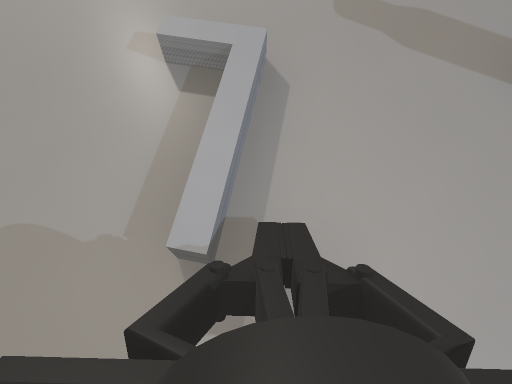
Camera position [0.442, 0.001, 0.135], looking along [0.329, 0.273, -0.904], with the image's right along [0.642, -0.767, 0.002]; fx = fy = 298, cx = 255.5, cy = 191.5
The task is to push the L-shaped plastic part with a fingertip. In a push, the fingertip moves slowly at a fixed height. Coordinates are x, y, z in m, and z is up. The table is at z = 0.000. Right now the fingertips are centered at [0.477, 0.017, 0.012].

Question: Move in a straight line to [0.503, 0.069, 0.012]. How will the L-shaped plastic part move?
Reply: It slides, and turns clockwise by about 10° (seen from above).
